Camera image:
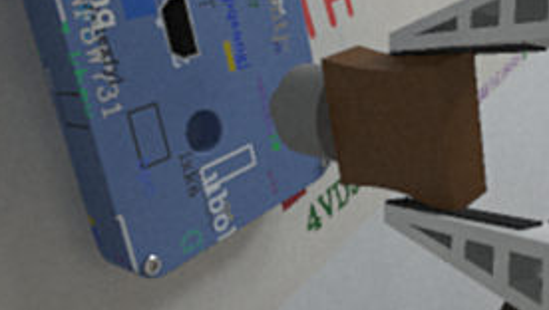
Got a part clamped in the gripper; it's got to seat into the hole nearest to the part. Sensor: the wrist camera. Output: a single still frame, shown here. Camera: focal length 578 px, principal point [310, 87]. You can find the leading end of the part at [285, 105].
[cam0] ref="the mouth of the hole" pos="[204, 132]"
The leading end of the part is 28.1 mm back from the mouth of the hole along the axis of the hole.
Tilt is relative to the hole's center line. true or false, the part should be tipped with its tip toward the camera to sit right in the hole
true
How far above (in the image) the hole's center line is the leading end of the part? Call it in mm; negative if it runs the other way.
+9.3
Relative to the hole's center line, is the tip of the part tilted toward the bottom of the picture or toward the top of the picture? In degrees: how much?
Up, 4.4 degrees
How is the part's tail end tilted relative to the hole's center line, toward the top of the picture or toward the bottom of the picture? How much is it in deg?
Down, 4.4 degrees
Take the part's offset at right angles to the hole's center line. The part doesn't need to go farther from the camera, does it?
No, it doesn't.
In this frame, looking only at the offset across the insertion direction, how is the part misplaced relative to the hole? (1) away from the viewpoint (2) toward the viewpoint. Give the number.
1
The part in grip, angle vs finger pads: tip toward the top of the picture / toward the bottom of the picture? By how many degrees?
Up, 4.4 degrees
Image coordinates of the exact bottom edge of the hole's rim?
[202, 153]
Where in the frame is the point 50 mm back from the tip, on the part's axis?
[438, 129]
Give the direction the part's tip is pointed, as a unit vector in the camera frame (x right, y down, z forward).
[-0.68, -0.08, 0.73]
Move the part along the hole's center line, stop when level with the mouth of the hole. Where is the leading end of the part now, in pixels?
[221, 102]
